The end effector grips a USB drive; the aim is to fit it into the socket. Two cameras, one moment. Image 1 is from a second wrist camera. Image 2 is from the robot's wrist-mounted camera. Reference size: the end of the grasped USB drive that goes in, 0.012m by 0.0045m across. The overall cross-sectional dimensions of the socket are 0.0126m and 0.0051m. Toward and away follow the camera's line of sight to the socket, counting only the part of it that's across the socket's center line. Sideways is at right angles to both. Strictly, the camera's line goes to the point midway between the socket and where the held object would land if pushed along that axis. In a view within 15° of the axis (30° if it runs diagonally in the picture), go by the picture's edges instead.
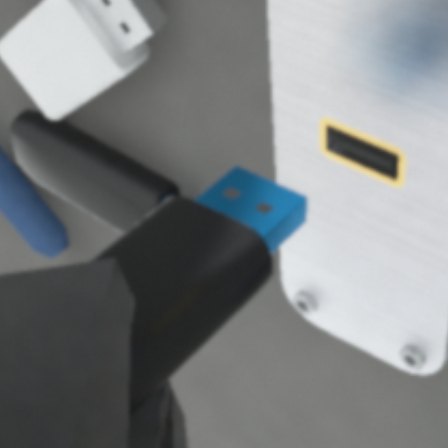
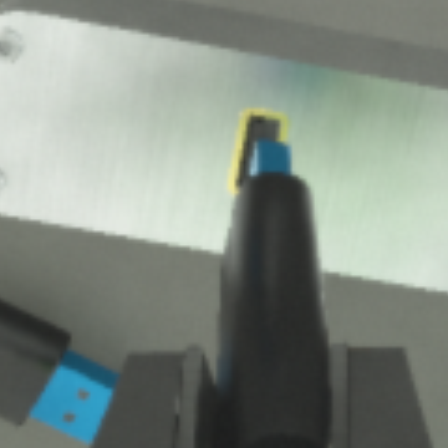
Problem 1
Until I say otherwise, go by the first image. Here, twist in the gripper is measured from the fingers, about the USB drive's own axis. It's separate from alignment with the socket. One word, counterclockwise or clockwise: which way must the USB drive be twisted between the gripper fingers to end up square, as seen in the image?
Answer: counterclockwise

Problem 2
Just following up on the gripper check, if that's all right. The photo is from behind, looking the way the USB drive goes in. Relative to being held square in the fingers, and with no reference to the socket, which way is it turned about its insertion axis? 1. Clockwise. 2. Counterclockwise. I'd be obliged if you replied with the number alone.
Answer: 1

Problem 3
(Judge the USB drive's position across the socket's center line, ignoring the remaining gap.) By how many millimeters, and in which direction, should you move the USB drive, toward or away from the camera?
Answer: 1.4 mm toward the camera

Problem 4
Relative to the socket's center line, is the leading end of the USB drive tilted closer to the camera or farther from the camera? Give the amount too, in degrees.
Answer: 6 deg farther

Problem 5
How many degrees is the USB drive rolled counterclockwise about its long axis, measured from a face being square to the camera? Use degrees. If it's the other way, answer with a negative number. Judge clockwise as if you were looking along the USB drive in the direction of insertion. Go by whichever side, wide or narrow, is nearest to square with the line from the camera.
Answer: +35

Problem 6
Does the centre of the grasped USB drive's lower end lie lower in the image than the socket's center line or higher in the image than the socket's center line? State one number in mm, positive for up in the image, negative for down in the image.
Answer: +4.9

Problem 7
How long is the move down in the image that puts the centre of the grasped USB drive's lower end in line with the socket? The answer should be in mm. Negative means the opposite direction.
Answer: +4.9
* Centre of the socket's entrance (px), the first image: (361, 152)
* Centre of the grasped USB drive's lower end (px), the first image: (271, 192)
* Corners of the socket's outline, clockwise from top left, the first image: (325, 122), (399, 154), (397, 182), (325, 150)
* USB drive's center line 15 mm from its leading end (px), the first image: (206, 250)
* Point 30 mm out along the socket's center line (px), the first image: (237, 278)
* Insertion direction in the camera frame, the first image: [0.57, -0.66, 0.49]
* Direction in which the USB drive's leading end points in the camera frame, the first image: [0.54, -0.61, 0.57]
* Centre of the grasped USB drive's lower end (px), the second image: (265, 179)
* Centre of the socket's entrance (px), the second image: (258, 154)
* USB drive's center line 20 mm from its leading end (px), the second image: (268, 273)
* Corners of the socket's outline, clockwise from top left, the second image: (248, 113), (282, 119), (267, 194), (234, 188)
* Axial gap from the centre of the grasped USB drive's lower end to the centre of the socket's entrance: 15.5 mm
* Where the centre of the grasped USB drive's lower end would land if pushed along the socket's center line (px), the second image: (273, 127)
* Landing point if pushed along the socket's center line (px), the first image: (333, 132)
